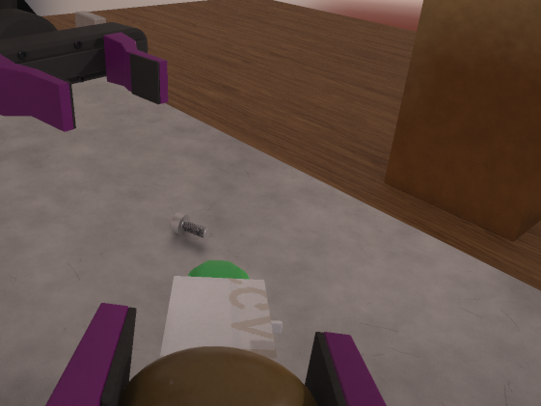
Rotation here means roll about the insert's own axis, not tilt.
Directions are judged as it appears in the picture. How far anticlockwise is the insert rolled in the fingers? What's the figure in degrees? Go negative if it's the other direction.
+5

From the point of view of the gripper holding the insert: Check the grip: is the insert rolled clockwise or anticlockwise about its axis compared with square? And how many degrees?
anticlockwise, 5°
